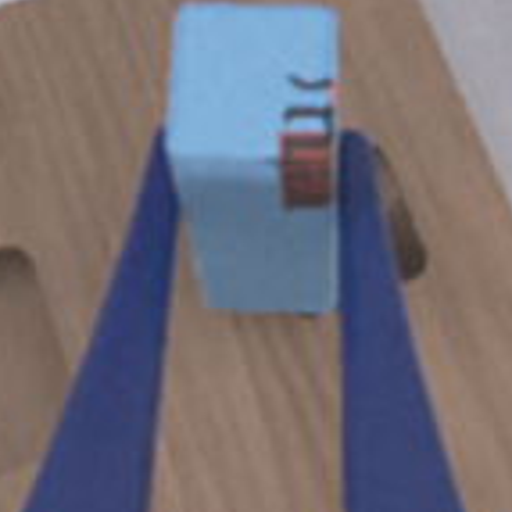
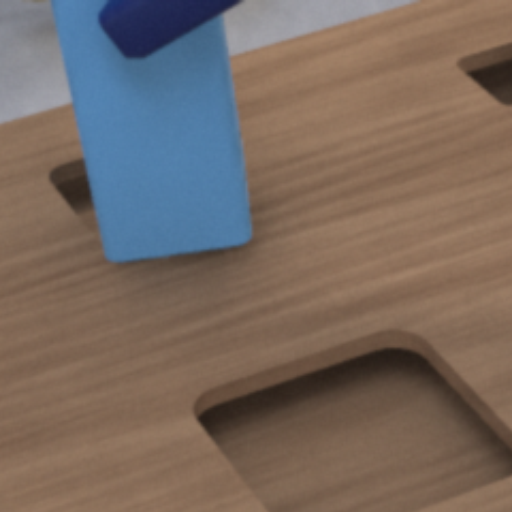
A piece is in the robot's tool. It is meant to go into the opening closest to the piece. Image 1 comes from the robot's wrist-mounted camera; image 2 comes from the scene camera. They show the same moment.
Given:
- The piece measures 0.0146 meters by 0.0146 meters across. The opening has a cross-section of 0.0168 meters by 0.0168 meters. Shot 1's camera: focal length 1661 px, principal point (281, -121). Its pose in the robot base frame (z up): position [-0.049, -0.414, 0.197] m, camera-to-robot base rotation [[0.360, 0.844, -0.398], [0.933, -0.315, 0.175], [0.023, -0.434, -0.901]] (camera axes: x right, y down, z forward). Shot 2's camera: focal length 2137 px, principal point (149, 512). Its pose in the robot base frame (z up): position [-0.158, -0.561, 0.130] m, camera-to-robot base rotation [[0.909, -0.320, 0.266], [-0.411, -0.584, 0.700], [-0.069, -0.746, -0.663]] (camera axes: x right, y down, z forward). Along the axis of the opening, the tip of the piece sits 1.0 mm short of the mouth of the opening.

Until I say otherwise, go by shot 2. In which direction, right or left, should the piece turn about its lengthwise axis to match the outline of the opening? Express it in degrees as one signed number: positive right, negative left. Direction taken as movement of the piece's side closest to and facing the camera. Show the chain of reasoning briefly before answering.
Across its lower end, its midline runs from (115, 224) to (239, 207)
Matched to the opening, that would run from (120, 239) to (233, 192)
So it's rolled about 23° left
=> 23
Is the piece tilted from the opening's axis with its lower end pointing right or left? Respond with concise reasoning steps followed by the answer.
Lower end at (177, 215)
10 mm back along its center line: (162, 133)
If it were straight, that would be at (171, 129)
The difference has a component of 9.0 px left
At about 10.32 px/mm, that's 9.0 / 10.32 = 0.9 mm
Its tail end leans asin(0.9 / 10) = 5° that way, so its lower end points right
=> right
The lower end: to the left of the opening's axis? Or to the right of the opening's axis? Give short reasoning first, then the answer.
Lower end at (177, 215), opening at (147, 186)
Gap along the axis ≈ 1.0 mm
Pushed straight in, it lands at (178, 224)
Its miss has a component of 27.9 px right
Scale that way ≈ 9.83 px/mm
Offset = 27.9 / 9.83 = 2.8 mm
=> right
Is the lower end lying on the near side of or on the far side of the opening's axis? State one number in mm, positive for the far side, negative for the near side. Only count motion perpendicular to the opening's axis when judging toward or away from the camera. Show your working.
Shot 2: lower end at (177, 215), opening at (147, 186)
Shot 1: lower end at (272, 249), opening at (338, 228)
Let g be the gap along the axis, d the offset away from shot 2's camera, and s the offset to the right in shot 2
s ≈ 2.8 mm
In shot 2 it looks -3.2 mm out along the axis: 0.84 g + 0.54 d = -3.2
In shot 1 it looks -6.7 mm across the axis (right is positive): 0.98 d + 0.21 s = -6.7
Solving: g = 1.0 mm, d = -7.4 mm
=> -7.4
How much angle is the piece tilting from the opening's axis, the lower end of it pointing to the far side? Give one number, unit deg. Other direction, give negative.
3
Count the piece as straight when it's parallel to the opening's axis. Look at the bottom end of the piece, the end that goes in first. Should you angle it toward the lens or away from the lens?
toward
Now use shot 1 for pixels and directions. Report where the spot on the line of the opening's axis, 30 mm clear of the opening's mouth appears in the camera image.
(354, 153)
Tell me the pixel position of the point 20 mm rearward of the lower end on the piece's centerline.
(265, 187)
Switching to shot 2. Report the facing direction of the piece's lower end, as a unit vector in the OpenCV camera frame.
[0.15, 0.70, 0.70]
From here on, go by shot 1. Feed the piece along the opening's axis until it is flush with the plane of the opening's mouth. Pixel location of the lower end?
(272, 251)
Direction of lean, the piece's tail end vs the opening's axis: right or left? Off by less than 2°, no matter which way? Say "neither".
left
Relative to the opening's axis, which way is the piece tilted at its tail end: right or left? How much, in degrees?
left, 3°
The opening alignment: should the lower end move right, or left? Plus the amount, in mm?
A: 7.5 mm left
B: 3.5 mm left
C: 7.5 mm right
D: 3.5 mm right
C
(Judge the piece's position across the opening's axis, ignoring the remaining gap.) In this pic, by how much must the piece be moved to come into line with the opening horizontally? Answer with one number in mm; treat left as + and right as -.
-7.5 mm
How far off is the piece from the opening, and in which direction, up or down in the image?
2.7 mm down
